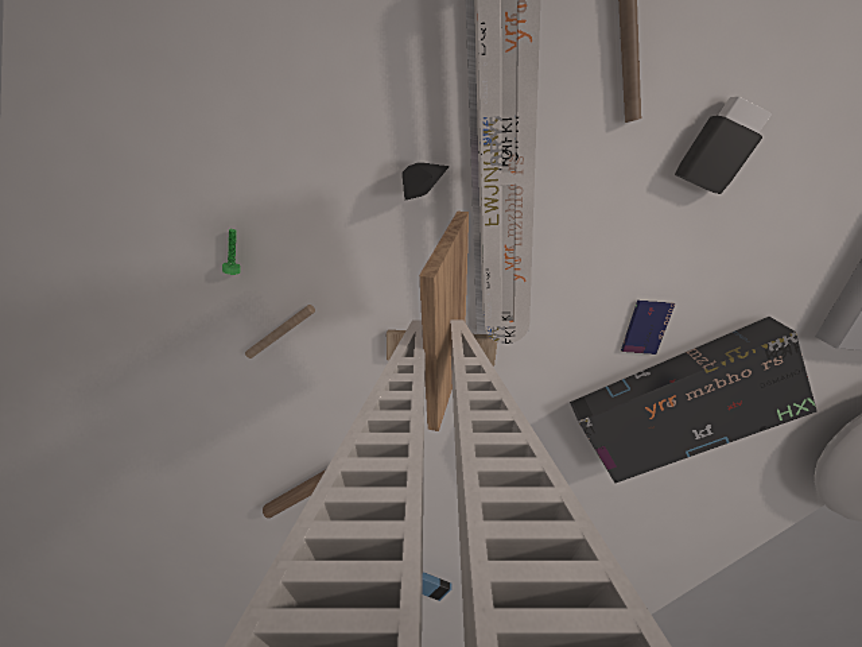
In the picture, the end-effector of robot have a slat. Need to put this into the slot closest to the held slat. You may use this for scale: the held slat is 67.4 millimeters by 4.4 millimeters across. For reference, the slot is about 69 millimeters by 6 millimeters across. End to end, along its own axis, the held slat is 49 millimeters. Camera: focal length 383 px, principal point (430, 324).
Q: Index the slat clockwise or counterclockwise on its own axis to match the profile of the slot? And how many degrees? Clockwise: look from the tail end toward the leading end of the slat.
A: Counterclockwise, 5 degrees
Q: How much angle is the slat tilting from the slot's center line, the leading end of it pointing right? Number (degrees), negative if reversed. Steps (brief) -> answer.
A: Leading end at (461, 288)
30 mm back along its center line: (444, 331)
If it were straight, that would be at (463, 319)
The difference has a component of 22.2 px left
At about 2.78 px/mm, that's 22.2 / 2.78 = 8.0 mm
Its tail end leans asin(8.0 / 30) = 15° that way, so its leading end points right
Answer: 15
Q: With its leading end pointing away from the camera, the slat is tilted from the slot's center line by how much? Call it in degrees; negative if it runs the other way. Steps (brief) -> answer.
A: Leading end at (461, 288)
30 mm back along its center line: (444, 331)
If it were straight, that would be at (463, 319)
The difference has a component of 9.0 px farther from the camera
At about 2.52 px/mm, that's 9.0 / 2.52 = 3.6 mm
Its tail end leans asin(3.6 / 30) = 7° that way, so its leading end points closer to the camera
Answer: -7
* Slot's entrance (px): (508, 259)
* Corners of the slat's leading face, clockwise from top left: (457, 210), (469, 211), (464, 349), (455, 348)
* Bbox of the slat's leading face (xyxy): [455, 210, 469, 349]
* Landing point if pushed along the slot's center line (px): (460, 264)
